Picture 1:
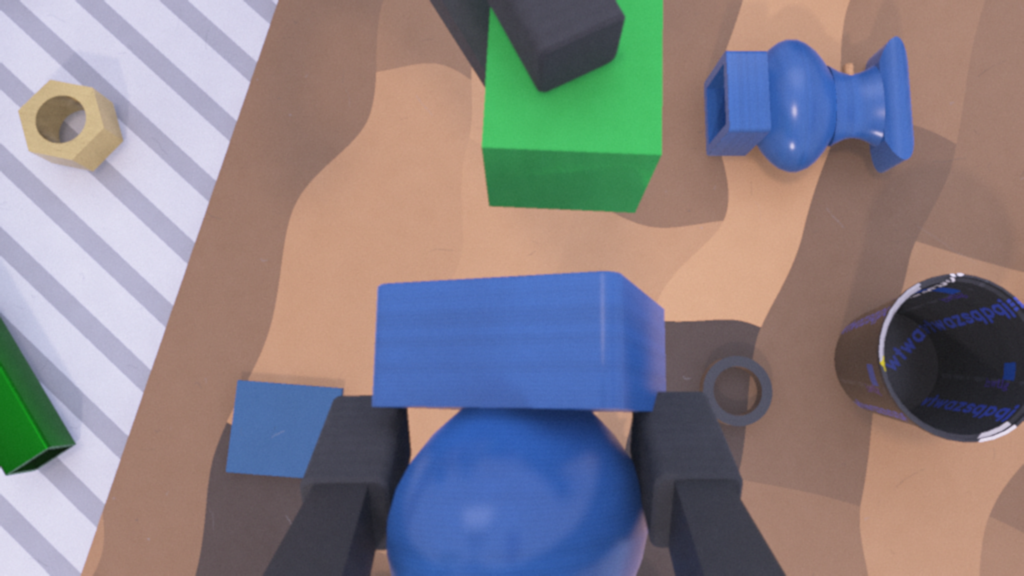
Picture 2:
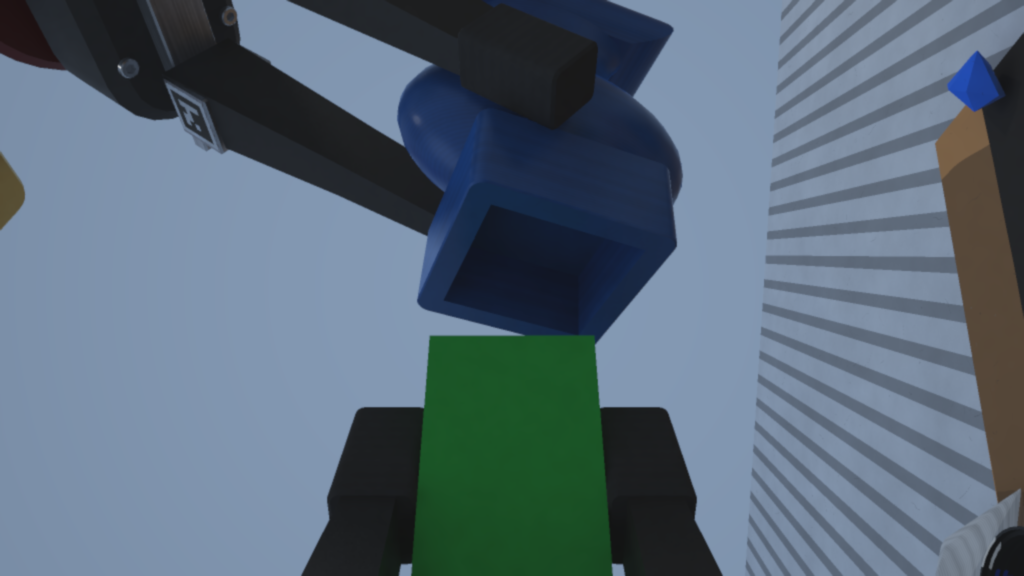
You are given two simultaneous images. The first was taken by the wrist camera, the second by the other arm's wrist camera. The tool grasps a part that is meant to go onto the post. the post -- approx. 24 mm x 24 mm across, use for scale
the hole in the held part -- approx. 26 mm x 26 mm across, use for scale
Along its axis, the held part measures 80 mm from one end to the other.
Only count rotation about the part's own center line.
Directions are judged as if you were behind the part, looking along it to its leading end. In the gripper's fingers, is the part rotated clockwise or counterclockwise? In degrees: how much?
20° counterclockwise
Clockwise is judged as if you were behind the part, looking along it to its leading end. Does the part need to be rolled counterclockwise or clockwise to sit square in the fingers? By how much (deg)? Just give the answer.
20° clockwise
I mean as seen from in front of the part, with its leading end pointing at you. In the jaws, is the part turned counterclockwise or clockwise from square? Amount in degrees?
20° clockwise
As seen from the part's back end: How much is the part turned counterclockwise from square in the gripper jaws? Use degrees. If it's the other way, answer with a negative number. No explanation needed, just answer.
20
